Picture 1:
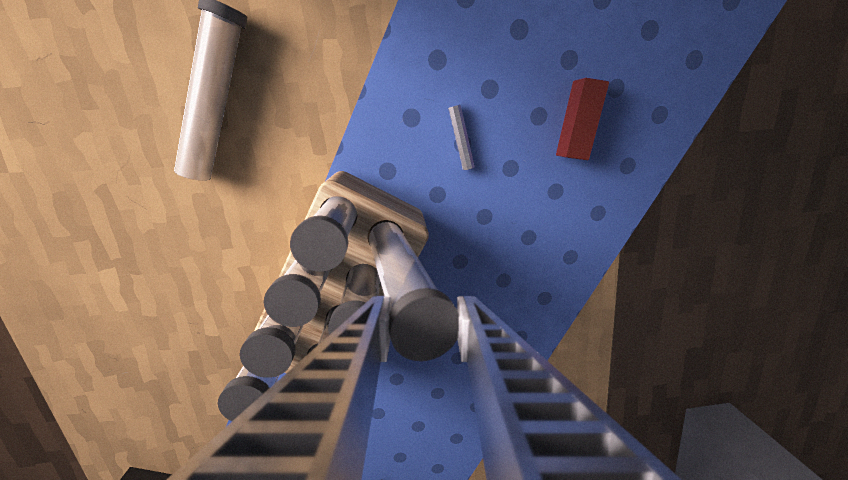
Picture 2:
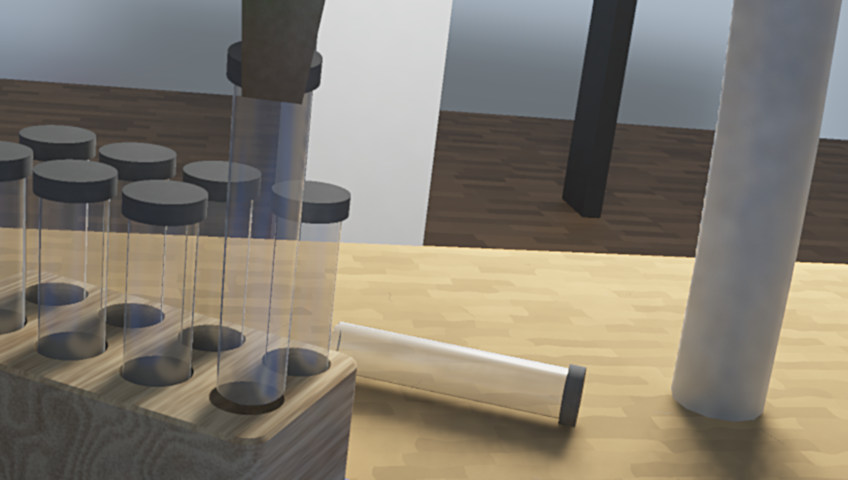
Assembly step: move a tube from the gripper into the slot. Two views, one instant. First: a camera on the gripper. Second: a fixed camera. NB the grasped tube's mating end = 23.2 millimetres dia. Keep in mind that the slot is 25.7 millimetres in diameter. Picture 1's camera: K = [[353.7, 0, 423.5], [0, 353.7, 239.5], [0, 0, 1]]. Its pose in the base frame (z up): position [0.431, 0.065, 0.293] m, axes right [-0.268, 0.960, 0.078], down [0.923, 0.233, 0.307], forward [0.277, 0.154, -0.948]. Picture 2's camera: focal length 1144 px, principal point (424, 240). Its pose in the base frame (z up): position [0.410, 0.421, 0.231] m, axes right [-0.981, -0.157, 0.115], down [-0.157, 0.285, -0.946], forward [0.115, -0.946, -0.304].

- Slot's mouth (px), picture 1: (386, 237)
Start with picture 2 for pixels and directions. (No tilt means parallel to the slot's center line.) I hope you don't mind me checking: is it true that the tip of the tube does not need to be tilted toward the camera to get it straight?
No
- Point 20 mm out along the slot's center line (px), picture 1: (385, 247)
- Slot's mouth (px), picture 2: (246, 397)
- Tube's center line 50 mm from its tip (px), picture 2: (260, 258)
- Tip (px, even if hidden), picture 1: (385, 238)
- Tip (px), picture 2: (250, 387)
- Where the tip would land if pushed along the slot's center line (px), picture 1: (385, 236)
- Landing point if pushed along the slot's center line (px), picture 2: (249, 397)
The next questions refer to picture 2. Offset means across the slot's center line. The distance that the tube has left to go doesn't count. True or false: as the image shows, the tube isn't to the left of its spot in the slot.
True
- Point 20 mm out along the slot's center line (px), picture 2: (250, 343)
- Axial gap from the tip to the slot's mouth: 4 mm
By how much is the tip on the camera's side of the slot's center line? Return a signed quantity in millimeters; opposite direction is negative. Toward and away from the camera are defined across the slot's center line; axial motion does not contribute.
0
